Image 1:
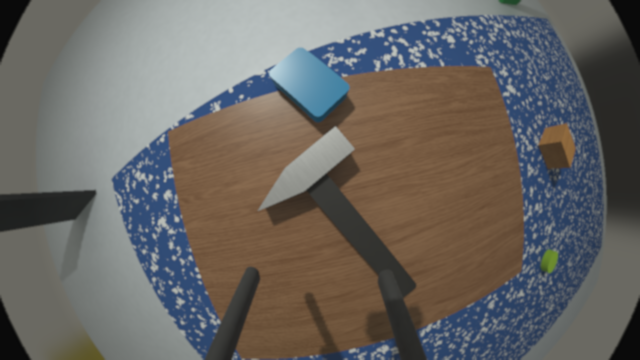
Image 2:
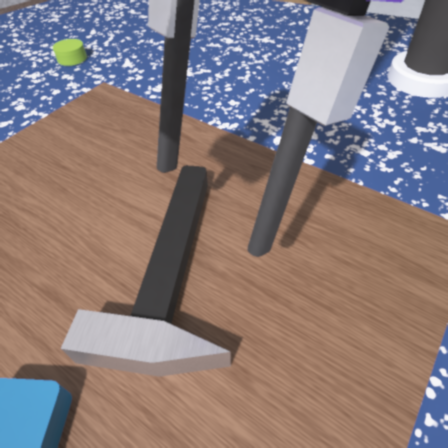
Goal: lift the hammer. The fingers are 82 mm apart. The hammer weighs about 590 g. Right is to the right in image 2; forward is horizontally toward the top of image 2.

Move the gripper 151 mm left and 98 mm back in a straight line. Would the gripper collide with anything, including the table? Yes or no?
No
